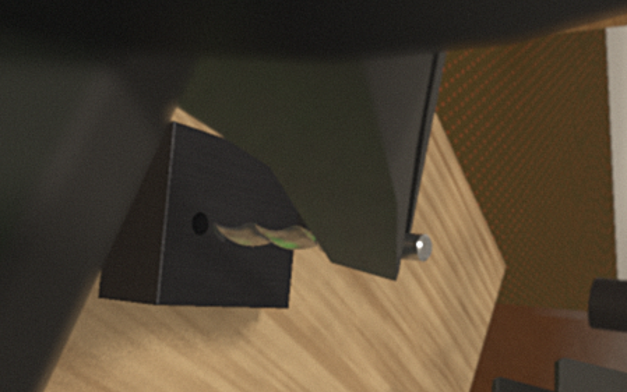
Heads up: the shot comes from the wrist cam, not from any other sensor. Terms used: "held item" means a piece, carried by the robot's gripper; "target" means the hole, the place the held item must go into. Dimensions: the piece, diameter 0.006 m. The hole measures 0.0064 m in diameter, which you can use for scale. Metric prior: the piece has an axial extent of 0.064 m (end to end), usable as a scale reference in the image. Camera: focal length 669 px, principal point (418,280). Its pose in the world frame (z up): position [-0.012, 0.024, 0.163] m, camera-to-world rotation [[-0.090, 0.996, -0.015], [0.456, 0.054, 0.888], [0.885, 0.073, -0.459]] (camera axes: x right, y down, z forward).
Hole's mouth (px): (200,223)
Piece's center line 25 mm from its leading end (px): (290,237)
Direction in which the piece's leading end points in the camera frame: [-0.86, -0.09, 0.51]
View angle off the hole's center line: 44.4°
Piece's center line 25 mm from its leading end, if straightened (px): (293,235)
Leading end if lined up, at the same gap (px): (227,224)

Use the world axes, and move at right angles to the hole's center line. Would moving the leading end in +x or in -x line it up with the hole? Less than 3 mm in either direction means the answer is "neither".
neither

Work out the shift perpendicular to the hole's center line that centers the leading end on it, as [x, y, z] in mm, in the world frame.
[-2.1, 2.8, 0.0]

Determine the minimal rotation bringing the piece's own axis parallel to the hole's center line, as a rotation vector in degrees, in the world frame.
[-3, -1, 0]

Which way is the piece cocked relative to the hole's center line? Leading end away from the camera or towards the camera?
Away

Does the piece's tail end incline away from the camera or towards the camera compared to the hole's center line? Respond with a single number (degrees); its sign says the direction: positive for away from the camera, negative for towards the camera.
-3.3

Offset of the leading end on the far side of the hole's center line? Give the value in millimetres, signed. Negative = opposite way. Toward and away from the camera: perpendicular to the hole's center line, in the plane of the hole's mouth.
-3.0

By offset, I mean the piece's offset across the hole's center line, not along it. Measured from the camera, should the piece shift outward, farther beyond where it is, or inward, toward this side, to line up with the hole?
Outward

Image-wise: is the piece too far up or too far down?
Too far down

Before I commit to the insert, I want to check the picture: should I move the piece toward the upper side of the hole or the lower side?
Move it toward the upper side in the picture.
